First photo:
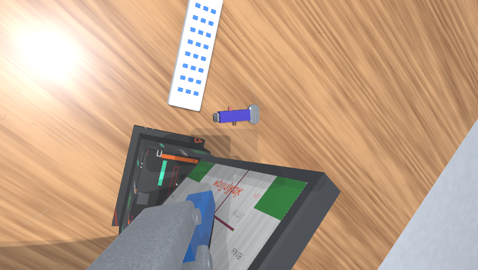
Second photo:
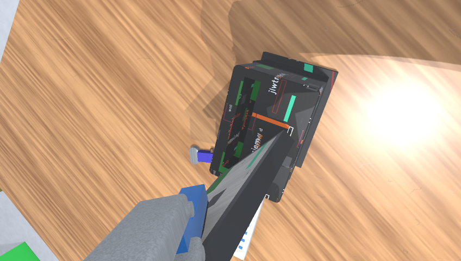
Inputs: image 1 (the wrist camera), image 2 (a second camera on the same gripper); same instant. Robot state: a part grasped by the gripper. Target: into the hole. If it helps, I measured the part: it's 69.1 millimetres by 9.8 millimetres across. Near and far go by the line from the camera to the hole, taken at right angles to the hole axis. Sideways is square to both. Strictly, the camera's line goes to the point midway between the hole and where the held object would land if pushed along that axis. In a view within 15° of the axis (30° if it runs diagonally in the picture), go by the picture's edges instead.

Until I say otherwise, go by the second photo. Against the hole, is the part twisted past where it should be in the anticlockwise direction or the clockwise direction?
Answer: clockwise
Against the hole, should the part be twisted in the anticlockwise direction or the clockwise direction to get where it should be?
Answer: anticlockwise
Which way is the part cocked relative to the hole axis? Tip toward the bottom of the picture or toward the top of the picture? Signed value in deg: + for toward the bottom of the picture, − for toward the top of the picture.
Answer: -8
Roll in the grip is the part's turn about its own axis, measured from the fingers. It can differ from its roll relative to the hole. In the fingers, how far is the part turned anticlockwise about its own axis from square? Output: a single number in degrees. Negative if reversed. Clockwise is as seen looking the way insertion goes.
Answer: 31
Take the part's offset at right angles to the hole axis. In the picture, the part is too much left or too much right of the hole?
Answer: Too much right
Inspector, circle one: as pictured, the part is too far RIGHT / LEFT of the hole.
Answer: Right
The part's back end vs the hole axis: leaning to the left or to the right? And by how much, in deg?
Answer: left, 3°
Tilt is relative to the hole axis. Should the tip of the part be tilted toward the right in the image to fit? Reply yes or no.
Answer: no
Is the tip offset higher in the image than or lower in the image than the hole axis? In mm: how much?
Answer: lower, 21.2 mm
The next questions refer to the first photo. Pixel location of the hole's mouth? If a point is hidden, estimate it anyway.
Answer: (192, 219)
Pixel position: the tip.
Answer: (176, 196)
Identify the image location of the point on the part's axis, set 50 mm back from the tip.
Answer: (196, 213)
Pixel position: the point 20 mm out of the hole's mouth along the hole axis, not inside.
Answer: (199, 231)
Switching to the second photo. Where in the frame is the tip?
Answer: (253, 159)
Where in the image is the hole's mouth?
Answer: (239, 127)
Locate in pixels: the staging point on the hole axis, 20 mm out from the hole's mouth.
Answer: (229, 135)
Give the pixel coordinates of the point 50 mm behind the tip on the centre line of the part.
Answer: (220, 203)
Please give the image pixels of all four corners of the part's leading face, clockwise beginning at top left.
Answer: (221, 175), (284, 130), (292, 140), (227, 183)
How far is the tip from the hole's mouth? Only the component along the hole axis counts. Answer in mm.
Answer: 5.0 mm
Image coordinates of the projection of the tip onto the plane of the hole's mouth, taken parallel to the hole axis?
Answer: (255, 157)
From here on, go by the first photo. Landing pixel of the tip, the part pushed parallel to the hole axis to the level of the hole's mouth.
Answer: (175, 194)
